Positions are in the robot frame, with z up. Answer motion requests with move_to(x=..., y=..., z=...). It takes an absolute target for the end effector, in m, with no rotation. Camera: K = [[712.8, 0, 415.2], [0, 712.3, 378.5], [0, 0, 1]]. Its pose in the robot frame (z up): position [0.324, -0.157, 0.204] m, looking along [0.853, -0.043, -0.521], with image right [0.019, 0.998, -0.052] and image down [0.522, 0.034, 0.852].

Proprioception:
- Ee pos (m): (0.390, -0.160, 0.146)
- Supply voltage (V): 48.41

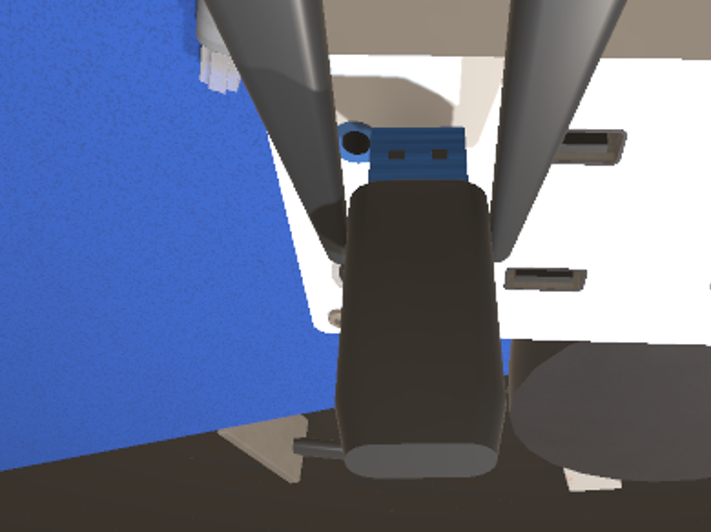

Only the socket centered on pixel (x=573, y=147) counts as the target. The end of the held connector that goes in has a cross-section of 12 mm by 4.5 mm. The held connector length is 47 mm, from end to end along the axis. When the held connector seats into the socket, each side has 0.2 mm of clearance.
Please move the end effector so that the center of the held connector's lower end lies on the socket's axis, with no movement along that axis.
move_to(x=0.393, y=-0.139, z=0.146)
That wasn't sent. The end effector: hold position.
move_to(x=0.390, y=-0.160, z=0.146)
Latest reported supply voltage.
48.41 V
